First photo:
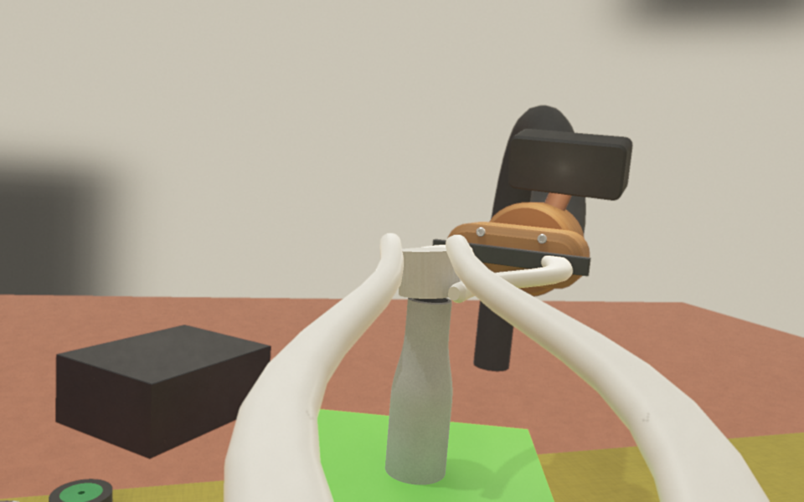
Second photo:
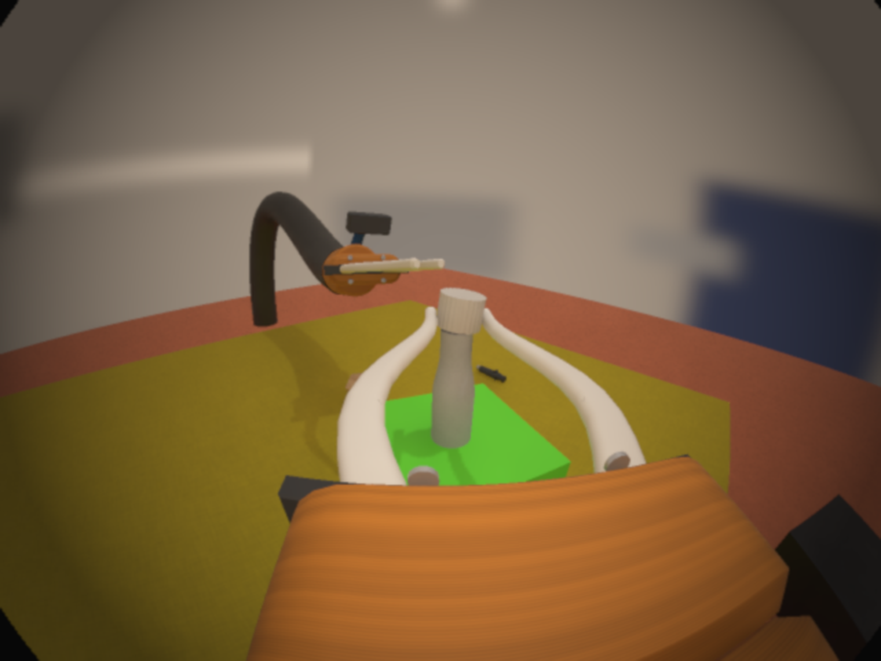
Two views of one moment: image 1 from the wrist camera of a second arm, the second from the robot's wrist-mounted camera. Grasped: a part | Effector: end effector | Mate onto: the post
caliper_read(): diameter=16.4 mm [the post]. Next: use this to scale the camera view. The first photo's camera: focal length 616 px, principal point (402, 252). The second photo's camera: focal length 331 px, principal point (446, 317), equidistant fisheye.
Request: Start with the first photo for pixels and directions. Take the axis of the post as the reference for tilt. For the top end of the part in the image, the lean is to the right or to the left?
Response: left
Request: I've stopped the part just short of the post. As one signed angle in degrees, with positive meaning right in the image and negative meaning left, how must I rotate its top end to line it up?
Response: 6°
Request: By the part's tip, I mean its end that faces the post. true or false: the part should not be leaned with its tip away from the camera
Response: false
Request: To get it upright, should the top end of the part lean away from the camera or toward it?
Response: toward
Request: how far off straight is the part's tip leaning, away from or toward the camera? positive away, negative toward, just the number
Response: -3°
